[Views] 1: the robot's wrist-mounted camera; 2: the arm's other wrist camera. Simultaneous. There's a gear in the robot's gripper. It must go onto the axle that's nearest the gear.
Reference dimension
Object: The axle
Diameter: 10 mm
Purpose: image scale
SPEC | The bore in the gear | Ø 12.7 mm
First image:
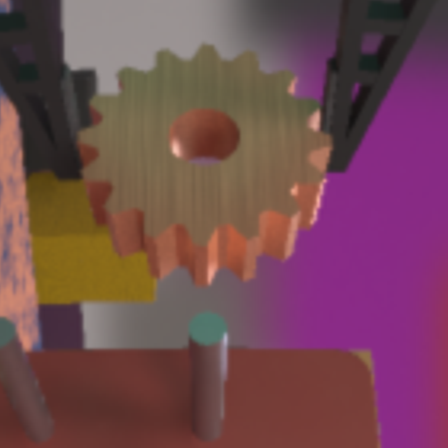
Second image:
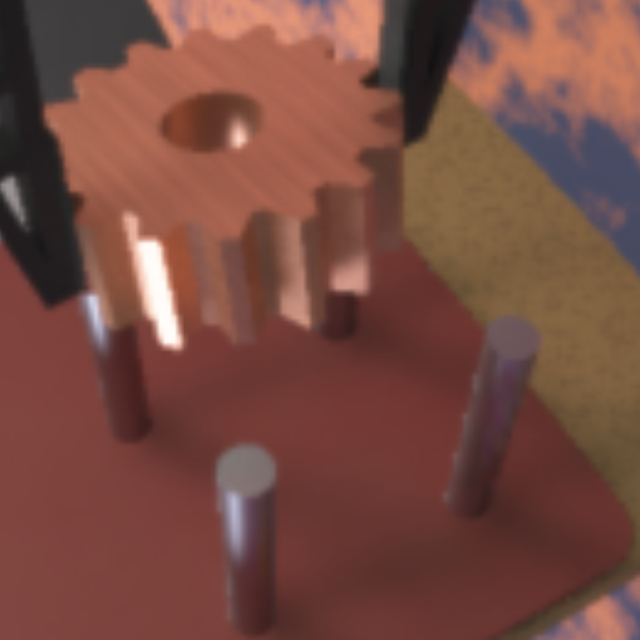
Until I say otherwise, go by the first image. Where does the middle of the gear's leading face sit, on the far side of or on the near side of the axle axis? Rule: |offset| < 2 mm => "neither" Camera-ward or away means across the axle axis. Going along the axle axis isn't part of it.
Near side

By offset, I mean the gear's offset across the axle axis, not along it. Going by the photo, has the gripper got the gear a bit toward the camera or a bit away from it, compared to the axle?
A bit toward the camera, 3.0 mm.

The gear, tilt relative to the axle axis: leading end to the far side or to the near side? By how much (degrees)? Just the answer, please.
Far side, 10°

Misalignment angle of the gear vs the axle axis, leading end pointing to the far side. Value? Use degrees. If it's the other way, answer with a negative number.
10

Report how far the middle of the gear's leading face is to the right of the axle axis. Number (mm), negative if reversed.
-0.7
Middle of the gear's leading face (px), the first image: (204, 183)
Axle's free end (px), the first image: (207, 328)
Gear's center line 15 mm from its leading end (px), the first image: (204, 140)
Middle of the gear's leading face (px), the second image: (228, 222)
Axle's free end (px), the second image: (246, 470)
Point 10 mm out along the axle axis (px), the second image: (245, 439)
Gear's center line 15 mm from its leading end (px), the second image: (213, 129)
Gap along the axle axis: 59.1 mm
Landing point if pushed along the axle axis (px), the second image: (240, 455)
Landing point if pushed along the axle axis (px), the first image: (205, 338)
